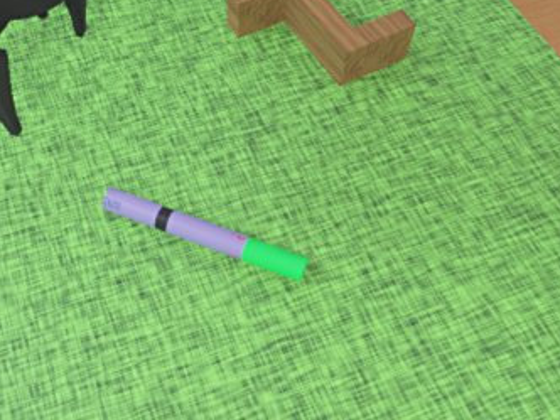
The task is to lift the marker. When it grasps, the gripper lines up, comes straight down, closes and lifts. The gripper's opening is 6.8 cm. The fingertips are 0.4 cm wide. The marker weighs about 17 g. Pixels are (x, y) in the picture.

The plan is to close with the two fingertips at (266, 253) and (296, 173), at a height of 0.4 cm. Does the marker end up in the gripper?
No
